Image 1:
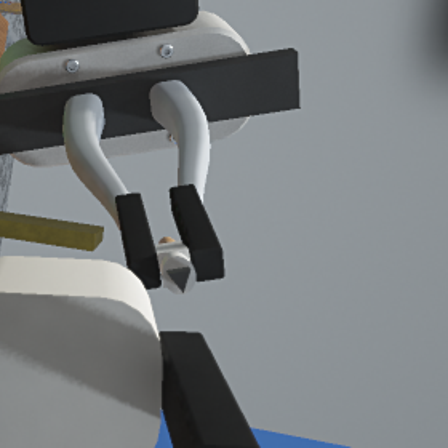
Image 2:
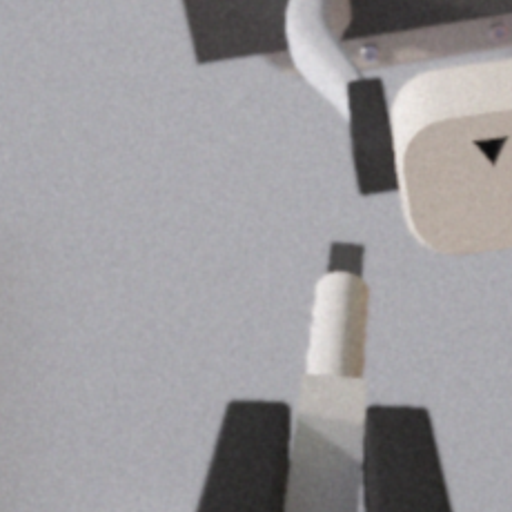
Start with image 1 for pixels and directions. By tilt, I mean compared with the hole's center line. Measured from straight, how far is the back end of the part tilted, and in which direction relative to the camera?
14°, away from the camera

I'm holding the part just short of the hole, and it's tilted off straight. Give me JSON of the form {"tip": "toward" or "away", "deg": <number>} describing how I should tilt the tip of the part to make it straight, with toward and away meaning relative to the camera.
{"tip": "away", "deg": 14}

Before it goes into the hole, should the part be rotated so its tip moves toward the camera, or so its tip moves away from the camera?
It should be rotated so its tip moves away from the camera.

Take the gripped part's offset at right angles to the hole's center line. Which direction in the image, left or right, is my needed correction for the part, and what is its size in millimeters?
Left, 20 mm

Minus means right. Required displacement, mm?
20 mm

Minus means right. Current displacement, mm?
-20 mm

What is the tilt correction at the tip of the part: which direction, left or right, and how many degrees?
Right, 3°

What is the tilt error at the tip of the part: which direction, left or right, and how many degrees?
Left, 3°

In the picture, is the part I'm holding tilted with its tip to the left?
Yes

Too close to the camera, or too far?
Too far.
